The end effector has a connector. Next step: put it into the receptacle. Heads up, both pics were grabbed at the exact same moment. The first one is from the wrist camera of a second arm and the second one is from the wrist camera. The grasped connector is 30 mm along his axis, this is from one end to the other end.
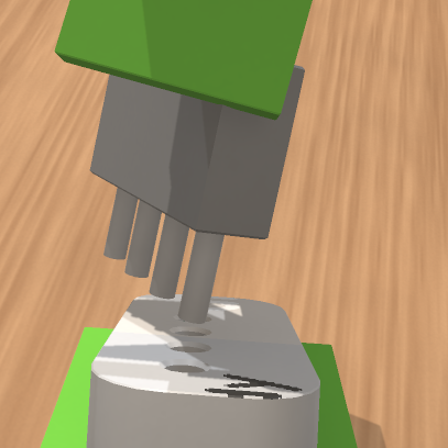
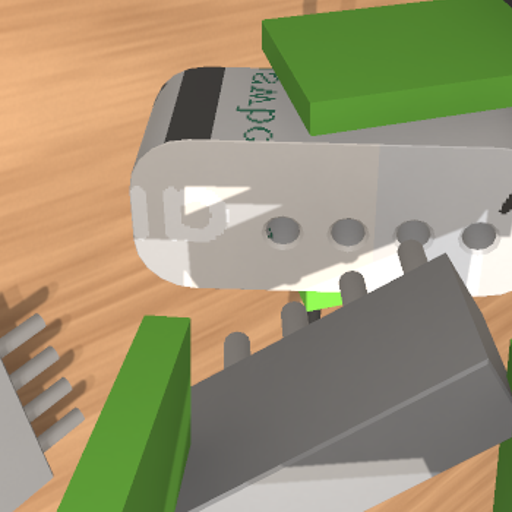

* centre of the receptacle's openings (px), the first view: (189, 338)
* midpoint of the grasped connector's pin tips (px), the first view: (148, 283)
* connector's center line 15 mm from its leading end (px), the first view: (173, 168)
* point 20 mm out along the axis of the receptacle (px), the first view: (199, 166)
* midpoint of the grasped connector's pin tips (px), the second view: (322, 297)
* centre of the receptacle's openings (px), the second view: (380, 236)
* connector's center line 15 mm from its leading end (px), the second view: (334, 375)
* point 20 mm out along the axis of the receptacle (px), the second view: (388, 356)
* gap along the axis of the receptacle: 4.9 mm
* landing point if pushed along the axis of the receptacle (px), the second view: (323, 270)
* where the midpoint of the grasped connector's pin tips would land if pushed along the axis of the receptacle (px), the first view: (146, 322)
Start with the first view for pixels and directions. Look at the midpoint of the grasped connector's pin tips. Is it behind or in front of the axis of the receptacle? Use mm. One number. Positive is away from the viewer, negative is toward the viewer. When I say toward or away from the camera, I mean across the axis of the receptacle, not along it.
7.2
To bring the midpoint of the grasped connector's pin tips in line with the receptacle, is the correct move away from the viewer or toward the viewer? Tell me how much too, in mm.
7.2 mm toward
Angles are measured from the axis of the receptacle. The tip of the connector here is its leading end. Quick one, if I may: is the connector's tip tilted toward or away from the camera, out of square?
Away
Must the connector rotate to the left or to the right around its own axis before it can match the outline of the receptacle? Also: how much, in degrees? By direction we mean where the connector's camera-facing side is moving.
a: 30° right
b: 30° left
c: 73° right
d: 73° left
b
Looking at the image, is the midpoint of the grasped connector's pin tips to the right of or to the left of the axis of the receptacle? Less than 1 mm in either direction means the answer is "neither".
left
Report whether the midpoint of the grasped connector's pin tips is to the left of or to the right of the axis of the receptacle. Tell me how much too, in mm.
5.3 mm left
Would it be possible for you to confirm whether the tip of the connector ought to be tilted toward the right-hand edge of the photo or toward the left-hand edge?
It ought to be tilted toward the right-hand edge.
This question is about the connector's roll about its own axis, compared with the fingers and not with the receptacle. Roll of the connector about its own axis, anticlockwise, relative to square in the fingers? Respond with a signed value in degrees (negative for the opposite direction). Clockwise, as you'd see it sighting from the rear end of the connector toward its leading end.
31
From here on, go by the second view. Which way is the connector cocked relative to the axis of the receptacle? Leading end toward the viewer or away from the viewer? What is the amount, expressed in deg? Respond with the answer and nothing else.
9° away
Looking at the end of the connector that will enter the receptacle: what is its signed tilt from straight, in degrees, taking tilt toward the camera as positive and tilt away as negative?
-9°
